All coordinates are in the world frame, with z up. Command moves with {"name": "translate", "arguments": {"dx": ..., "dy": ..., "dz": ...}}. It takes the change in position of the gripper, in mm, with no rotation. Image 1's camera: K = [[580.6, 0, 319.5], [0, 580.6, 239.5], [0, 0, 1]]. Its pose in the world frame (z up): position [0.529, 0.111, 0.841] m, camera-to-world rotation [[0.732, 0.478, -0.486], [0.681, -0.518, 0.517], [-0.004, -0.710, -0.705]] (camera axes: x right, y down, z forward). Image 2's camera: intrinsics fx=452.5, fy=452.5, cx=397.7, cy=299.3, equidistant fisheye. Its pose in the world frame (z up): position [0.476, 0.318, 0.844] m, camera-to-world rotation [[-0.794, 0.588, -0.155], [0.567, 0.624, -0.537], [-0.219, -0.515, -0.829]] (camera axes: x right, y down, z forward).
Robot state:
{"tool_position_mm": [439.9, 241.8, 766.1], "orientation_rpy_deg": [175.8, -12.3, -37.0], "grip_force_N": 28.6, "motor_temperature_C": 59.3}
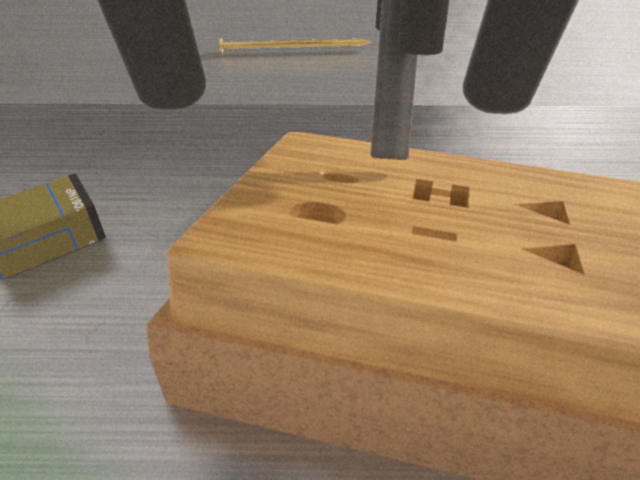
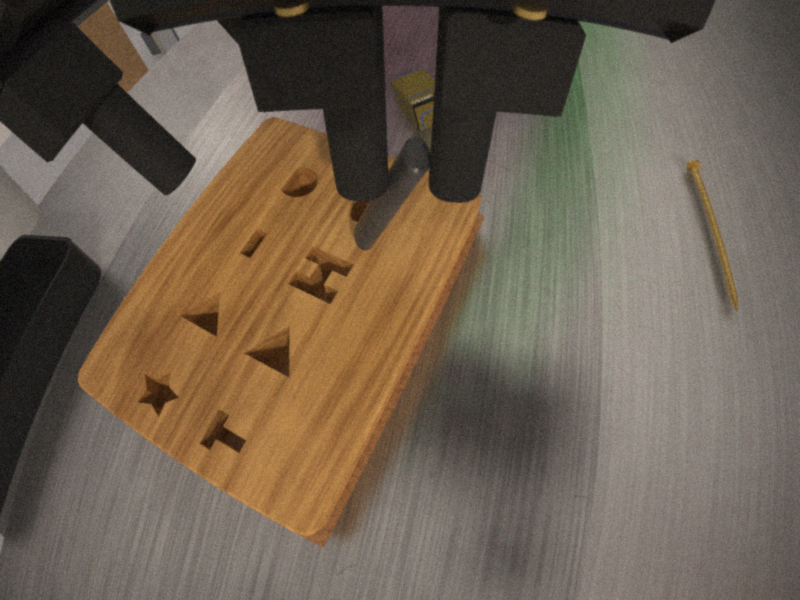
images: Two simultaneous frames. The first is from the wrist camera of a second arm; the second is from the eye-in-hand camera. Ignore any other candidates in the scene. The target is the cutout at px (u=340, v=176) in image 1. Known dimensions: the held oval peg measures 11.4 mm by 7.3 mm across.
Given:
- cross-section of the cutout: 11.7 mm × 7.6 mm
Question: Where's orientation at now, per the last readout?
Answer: [175.8, -12.3, -37.0]

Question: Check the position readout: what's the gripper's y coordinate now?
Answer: 241.8 mm
